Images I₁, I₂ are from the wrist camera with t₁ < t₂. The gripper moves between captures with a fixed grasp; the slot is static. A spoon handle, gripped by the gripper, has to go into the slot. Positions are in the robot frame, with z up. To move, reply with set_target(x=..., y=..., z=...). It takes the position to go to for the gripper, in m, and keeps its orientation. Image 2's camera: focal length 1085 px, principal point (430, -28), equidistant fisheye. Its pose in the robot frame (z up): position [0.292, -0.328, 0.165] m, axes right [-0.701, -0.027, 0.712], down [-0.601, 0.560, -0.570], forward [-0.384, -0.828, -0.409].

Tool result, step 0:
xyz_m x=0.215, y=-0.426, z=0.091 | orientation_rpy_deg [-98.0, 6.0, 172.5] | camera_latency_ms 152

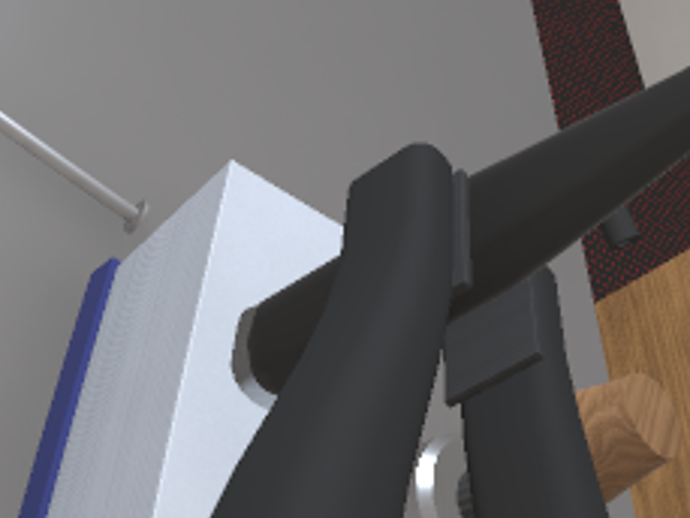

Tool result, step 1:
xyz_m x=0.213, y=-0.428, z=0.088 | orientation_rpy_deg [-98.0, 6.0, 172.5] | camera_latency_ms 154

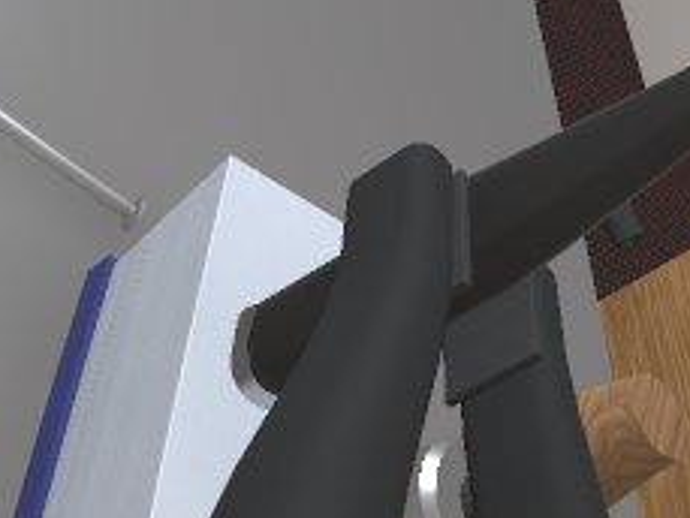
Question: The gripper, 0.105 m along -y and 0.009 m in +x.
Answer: set_target(x=0.222, y=-0.533, z=0.088)

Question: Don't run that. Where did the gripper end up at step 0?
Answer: x=0.215, y=-0.426, z=0.091

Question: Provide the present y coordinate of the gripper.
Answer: -0.428 m
